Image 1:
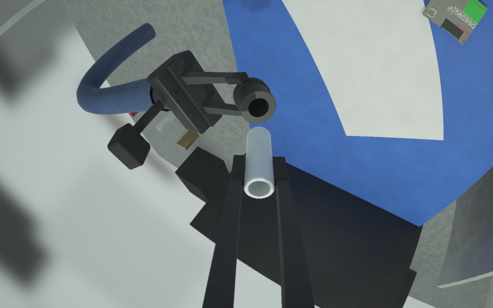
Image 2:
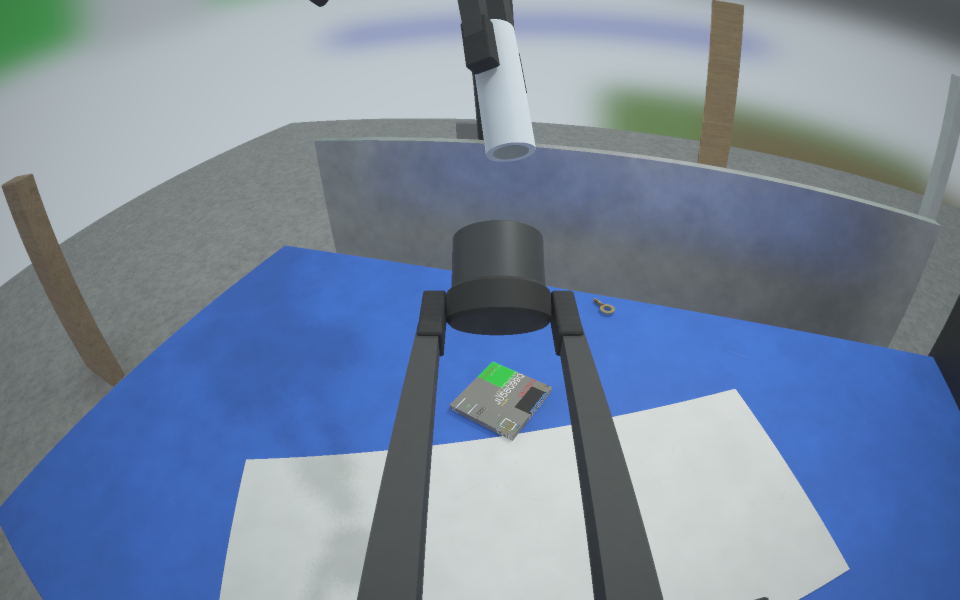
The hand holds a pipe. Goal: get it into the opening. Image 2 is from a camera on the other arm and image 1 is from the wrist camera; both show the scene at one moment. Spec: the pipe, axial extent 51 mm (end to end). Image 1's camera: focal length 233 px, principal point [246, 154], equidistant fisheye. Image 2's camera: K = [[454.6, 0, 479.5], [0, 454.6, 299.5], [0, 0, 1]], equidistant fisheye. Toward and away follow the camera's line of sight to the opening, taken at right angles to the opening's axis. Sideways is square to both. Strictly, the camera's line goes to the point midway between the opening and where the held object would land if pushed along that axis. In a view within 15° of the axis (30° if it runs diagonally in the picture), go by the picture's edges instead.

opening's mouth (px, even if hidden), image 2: [497, 239]
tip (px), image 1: [258, 136]
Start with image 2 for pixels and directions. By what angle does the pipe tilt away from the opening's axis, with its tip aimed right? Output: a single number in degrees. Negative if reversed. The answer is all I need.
+6
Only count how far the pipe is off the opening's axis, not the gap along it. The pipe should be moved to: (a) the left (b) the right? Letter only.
a
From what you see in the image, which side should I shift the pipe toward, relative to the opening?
The left
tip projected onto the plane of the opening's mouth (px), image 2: [513, 226]
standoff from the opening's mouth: 27.6 mm
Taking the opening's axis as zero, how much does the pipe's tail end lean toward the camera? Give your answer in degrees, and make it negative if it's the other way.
+13
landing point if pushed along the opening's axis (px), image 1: [250, 118]
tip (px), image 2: [510, 152]
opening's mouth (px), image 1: [258, 107]
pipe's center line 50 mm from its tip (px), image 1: [259, 187]
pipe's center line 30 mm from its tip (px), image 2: [499, 77]
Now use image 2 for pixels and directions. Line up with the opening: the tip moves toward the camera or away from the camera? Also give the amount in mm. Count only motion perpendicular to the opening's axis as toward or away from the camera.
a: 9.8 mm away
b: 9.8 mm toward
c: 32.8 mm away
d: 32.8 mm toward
a
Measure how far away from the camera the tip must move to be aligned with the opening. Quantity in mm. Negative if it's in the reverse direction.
+9.8
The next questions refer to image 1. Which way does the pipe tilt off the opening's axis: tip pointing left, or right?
right
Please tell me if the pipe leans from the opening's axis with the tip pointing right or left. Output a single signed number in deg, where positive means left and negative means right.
-13
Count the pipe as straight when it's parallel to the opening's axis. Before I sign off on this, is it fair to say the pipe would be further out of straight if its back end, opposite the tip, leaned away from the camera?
No
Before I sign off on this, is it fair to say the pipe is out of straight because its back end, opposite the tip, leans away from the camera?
No
